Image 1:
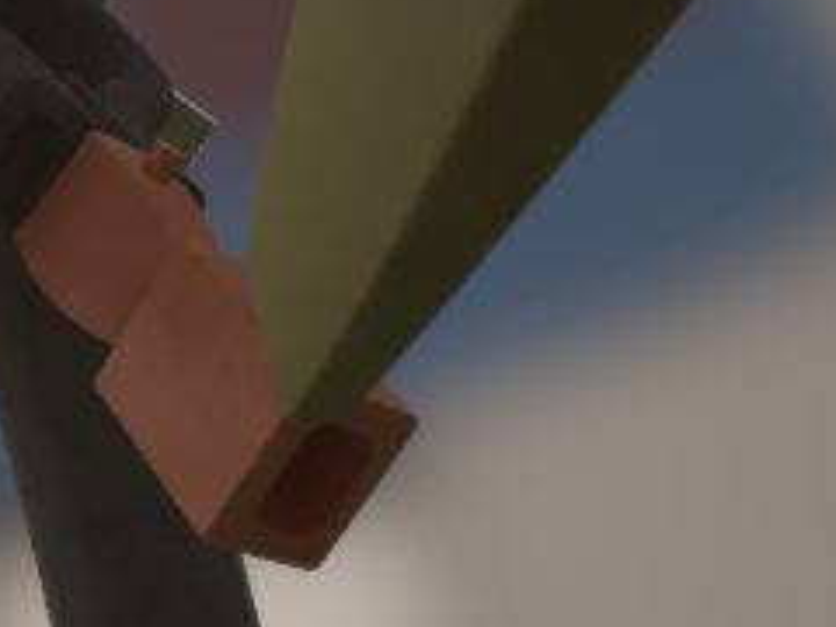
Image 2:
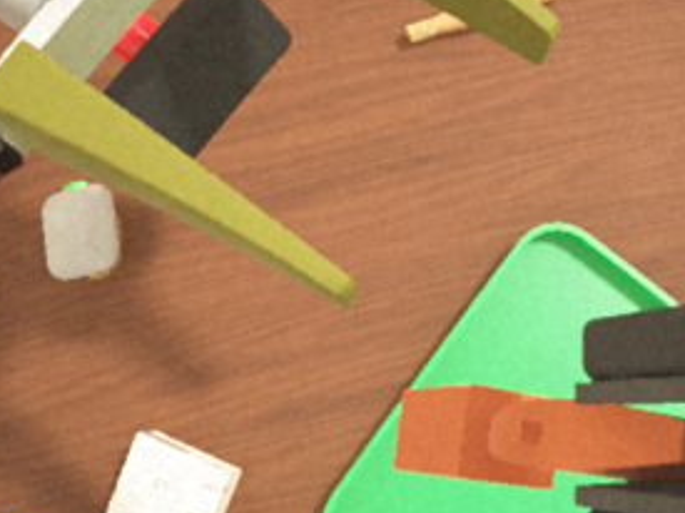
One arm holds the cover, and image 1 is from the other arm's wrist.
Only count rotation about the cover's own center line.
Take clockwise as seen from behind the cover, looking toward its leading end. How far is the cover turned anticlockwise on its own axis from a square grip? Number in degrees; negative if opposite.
-9

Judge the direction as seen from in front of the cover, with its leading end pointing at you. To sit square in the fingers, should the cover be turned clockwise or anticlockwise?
clockwise

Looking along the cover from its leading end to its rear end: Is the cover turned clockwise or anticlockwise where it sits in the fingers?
anticlockwise
